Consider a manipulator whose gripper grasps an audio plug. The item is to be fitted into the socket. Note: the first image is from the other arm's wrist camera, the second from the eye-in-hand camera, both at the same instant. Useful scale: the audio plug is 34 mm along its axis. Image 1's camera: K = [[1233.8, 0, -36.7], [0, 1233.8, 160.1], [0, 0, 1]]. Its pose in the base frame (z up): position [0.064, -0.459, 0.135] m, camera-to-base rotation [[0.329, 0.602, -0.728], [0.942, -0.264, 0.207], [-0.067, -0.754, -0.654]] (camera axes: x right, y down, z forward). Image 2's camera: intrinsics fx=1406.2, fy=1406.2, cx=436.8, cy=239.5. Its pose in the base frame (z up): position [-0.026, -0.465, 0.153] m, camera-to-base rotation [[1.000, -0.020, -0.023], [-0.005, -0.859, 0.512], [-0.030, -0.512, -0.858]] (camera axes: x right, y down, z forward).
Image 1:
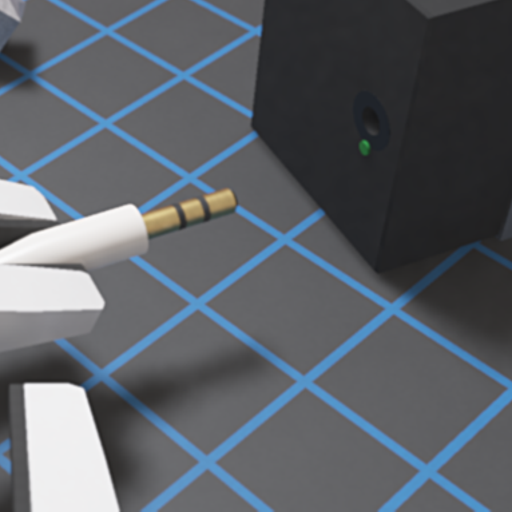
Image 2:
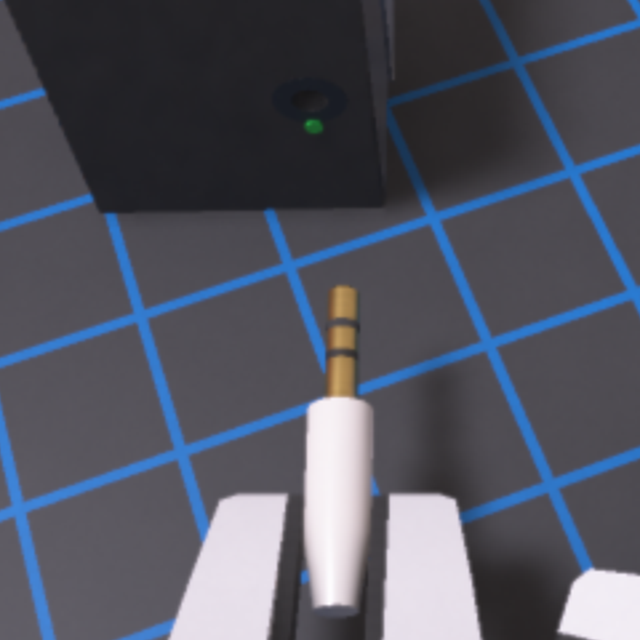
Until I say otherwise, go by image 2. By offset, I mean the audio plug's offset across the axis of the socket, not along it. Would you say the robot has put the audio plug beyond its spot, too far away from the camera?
Yes

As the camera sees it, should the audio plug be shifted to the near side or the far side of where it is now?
the near side

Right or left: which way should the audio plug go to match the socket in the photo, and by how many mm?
Left, 5 mm

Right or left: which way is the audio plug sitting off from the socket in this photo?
right

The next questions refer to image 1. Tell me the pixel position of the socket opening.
[371, 120]

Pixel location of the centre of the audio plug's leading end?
[233, 199]

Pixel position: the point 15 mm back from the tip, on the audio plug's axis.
[129, 231]

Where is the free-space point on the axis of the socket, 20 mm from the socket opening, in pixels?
[241, 159]

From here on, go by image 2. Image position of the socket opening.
[309, 100]

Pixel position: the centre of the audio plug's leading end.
[343, 290]

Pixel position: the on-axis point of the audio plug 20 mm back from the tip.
[339, 466]

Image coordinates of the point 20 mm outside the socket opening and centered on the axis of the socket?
[301, 252]

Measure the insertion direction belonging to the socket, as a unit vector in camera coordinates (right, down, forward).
[0.00, -0.86, 0.51]

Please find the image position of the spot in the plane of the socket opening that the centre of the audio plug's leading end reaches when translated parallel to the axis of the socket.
[349, 112]

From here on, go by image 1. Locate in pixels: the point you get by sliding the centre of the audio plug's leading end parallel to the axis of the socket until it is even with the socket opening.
[386, 153]
